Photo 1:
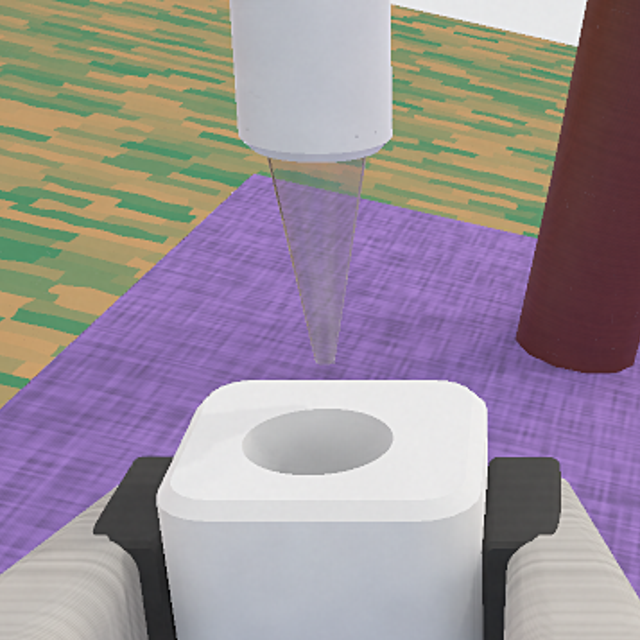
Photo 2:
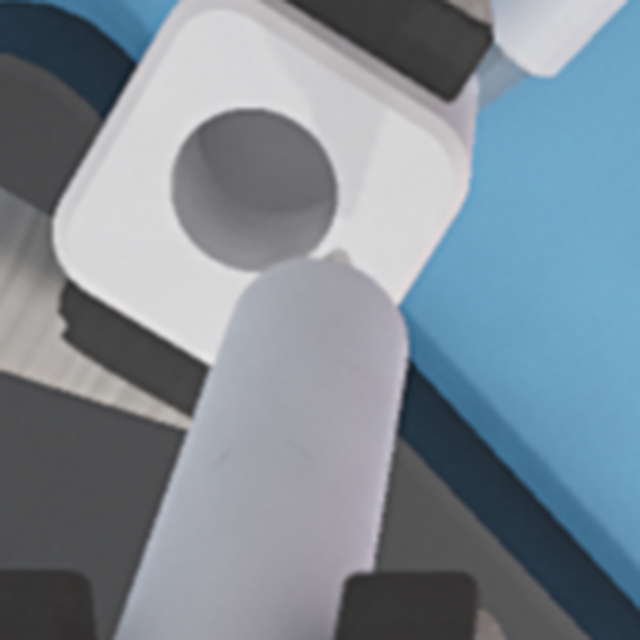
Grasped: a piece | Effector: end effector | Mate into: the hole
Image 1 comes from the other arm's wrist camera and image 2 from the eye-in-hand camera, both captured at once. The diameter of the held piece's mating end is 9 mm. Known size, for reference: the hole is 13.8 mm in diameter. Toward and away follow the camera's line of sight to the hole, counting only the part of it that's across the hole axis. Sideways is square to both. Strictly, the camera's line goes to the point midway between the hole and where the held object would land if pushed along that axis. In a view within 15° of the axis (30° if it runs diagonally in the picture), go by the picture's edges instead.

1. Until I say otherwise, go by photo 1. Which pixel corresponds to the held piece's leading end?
(325, 361)

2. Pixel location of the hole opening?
(318, 440)

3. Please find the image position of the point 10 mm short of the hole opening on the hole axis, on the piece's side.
(309, 338)

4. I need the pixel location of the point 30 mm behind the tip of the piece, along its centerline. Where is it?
(311, 33)

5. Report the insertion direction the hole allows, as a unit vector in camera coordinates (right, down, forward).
[-0.01, 0.86, 0.50]

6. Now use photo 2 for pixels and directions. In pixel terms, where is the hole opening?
(254, 191)

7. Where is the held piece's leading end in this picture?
(339, 258)

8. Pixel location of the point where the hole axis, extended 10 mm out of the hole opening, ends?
(242, 221)

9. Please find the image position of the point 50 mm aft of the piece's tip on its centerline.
(280, 486)

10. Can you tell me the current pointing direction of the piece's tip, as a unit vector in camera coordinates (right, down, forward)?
[-0.03, -0.45, 0.89]

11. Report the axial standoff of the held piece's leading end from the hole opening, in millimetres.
4 mm

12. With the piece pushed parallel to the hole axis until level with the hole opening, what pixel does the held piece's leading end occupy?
(342, 245)

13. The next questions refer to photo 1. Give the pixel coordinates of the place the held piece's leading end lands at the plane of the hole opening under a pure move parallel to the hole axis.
(328, 402)

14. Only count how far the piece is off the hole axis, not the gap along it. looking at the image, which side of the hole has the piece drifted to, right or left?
right

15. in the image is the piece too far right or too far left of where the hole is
too far right

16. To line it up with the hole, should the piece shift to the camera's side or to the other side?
the camera's side

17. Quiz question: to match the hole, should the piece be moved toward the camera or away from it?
Toward it

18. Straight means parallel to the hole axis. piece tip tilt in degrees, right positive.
-2
